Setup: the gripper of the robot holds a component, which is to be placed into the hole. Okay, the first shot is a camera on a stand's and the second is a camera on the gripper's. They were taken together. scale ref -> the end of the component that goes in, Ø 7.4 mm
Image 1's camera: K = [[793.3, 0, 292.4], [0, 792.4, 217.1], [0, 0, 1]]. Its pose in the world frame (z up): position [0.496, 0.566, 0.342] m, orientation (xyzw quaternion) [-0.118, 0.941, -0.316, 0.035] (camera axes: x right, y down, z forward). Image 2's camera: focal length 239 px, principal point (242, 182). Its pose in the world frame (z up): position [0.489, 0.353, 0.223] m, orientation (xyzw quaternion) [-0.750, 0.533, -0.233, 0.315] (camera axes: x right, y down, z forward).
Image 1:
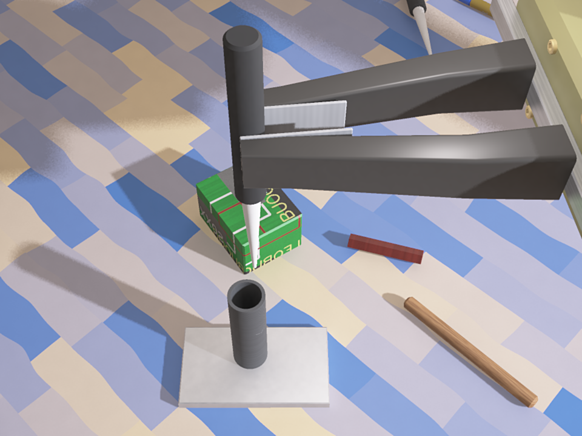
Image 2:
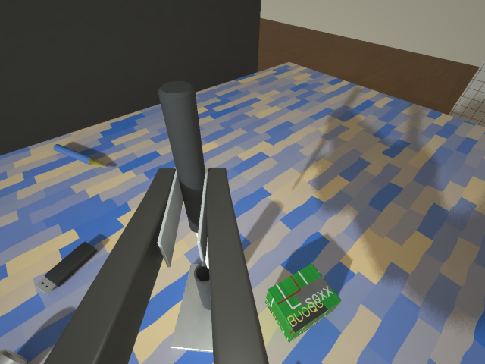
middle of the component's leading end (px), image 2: (208, 267)
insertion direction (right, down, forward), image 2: [-0.01, 0.72, 0.69]
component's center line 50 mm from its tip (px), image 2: (200, 221)
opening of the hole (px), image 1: (246, 295)
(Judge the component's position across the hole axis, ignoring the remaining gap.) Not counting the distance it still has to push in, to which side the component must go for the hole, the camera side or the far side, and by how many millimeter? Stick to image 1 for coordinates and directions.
To the camera side, 4 mm.
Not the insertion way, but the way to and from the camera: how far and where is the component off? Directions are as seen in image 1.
4 mm too far from the camera
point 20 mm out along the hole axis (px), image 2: (202, 258)
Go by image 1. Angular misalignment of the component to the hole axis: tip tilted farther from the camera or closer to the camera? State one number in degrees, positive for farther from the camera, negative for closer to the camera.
0
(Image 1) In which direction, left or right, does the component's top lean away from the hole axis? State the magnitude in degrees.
0°
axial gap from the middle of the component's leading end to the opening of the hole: 15 mm
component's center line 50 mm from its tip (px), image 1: (250, 188)
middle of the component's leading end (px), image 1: (254, 266)
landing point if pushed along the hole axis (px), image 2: (210, 278)
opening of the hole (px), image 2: (205, 272)
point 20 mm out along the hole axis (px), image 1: (244, 269)
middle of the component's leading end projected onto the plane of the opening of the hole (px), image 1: (255, 286)
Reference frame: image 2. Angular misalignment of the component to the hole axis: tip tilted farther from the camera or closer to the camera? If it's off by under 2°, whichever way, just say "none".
none
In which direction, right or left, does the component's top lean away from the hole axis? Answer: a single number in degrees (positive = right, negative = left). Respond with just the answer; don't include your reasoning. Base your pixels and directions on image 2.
0
